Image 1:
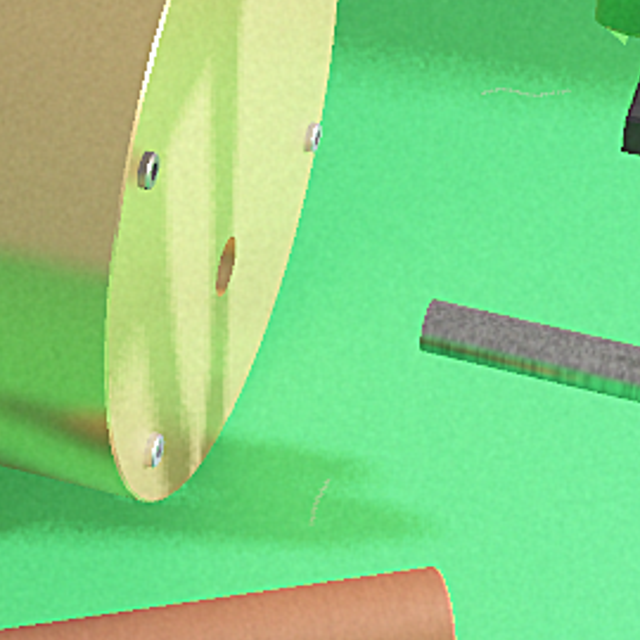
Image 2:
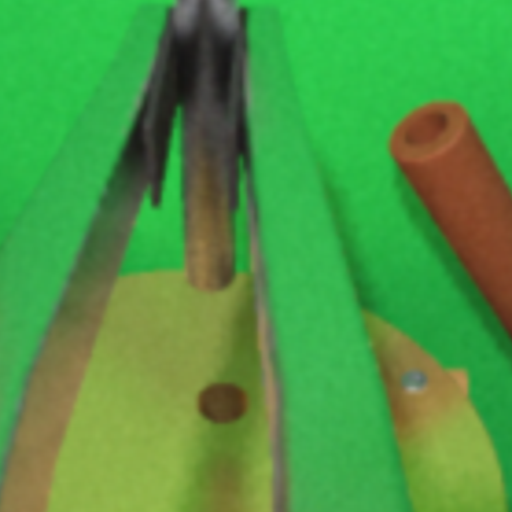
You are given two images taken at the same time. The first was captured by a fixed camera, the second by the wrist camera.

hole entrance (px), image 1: (226, 266)
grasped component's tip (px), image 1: (427, 324)
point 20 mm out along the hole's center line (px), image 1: (344, 293)
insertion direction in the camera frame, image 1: [-0.94, -0.22, 0.25]
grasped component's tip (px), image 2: (210, 273)
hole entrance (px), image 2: (222, 402)
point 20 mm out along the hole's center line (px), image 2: (218, 340)
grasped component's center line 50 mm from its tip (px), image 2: (206, 32)
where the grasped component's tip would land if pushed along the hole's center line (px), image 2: (217, 385)
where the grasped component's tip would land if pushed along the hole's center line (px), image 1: (229, 279)
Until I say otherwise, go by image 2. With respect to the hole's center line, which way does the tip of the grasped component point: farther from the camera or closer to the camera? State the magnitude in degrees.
farther, 1 deg
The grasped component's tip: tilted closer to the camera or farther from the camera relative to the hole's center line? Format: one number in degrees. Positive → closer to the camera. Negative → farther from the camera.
-1
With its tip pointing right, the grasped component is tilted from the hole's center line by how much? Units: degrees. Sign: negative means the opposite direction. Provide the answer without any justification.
-1
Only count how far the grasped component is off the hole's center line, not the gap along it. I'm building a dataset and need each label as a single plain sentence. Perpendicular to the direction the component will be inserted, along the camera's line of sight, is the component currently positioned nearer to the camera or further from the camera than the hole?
It is positioned further from the camera.
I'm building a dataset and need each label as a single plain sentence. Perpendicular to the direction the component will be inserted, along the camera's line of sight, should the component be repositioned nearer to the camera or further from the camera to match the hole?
It should be repositioned nearer to the camera.
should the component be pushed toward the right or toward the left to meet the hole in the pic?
toward the right
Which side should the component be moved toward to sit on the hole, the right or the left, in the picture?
right
